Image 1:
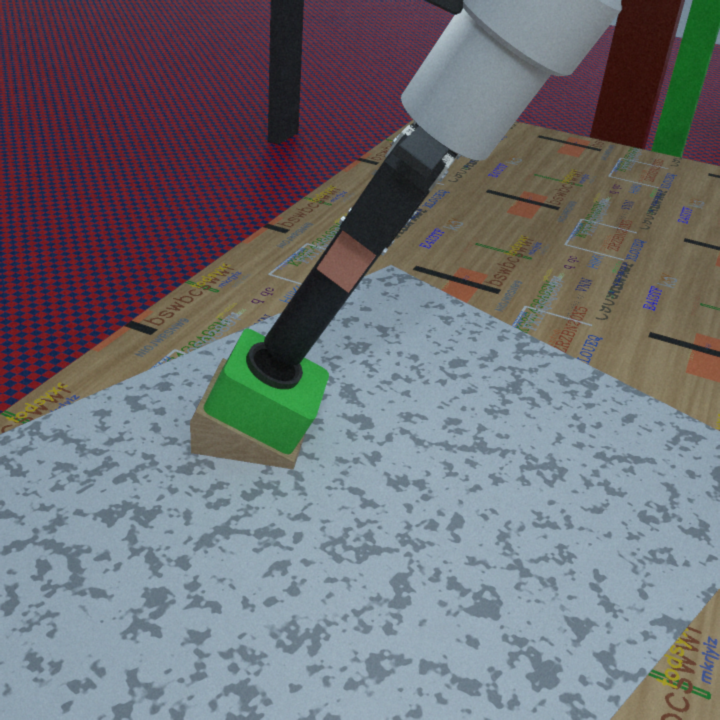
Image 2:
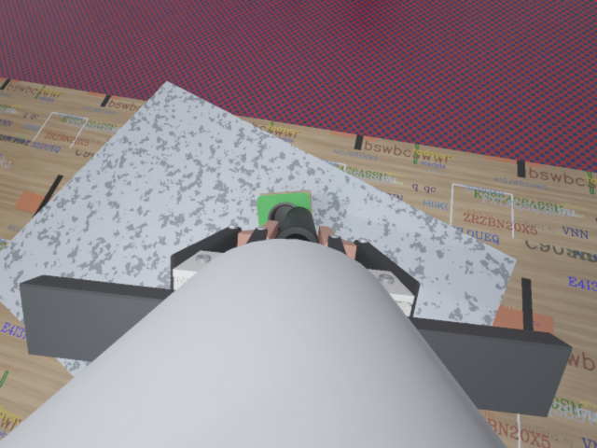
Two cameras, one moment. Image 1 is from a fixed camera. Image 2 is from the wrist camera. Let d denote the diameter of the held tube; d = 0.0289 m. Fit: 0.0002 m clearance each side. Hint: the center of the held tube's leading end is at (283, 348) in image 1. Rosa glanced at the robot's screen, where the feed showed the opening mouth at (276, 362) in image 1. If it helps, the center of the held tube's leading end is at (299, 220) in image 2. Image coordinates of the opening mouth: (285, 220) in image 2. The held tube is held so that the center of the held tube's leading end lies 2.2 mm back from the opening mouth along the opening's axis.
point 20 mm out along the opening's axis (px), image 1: (289, 340)
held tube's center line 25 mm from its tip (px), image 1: (302, 322)
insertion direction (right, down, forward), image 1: [-0.47, 0.70, 0.54]
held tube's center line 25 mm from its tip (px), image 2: (298, 224)
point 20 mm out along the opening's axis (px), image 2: (283, 222)
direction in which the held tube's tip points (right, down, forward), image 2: [0.04, -0.18, 0.98]
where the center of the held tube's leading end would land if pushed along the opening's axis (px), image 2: (299, 219)
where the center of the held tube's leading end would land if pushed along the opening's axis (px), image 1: (282, 350)
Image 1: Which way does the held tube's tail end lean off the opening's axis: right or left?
right
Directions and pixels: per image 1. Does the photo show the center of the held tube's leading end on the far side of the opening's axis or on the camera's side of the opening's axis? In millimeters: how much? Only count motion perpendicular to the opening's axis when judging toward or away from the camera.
14.8 mm to the far side
